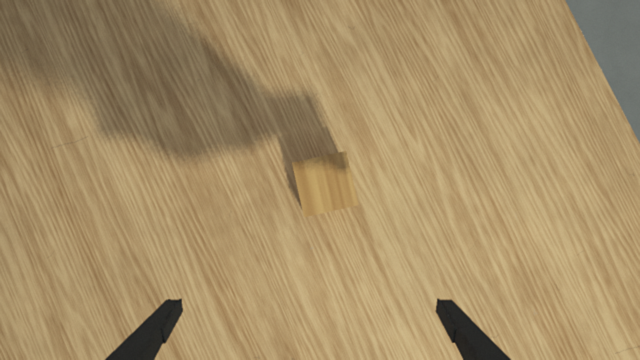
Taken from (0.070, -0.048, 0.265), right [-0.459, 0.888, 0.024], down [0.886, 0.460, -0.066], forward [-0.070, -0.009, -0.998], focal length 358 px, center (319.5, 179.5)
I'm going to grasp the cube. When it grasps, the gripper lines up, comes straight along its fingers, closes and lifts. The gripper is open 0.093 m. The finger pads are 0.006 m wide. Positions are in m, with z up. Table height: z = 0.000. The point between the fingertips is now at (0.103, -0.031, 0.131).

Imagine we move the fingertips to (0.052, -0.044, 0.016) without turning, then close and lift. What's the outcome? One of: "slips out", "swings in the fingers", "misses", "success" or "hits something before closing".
success

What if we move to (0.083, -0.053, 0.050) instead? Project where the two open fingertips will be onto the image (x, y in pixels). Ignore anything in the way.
(215, 218) and (371, 218)

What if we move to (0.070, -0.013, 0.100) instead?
(276, 237) and (478, 238)

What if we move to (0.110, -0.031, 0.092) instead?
(205, 294) and (401, 294)
